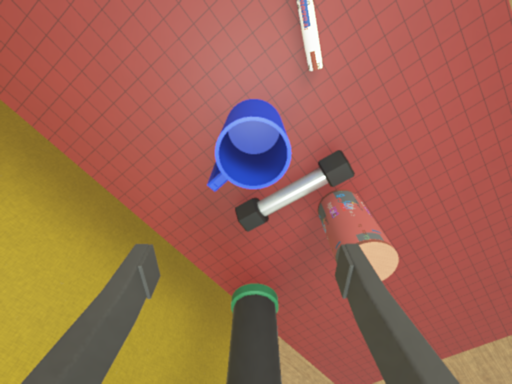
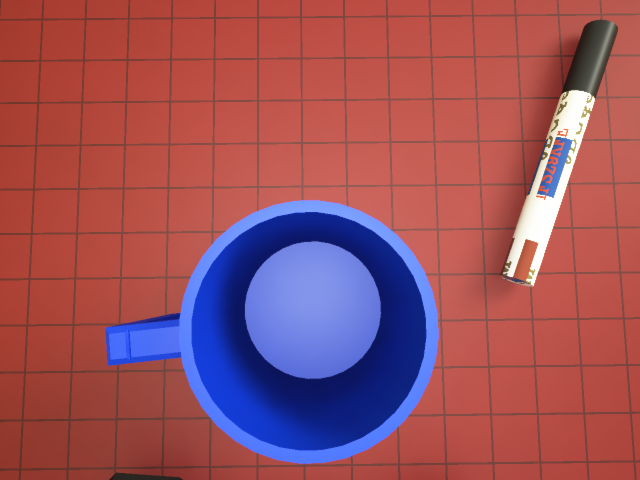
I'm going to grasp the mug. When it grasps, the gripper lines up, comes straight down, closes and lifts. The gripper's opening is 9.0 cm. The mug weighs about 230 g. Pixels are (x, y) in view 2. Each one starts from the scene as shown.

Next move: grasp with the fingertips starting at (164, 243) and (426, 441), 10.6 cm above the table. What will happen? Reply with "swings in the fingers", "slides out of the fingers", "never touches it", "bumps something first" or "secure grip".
never touches it

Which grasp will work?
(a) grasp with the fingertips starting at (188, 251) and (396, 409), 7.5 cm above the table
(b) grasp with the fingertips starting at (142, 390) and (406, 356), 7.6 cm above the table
(a)

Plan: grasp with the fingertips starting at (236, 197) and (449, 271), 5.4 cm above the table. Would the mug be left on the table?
Yes.

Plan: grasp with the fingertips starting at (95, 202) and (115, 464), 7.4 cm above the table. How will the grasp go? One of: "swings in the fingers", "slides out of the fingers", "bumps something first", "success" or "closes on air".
success

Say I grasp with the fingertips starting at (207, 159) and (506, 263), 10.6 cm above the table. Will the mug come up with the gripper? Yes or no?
No

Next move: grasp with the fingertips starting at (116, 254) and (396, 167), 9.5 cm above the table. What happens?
It slips out as the fingers close.
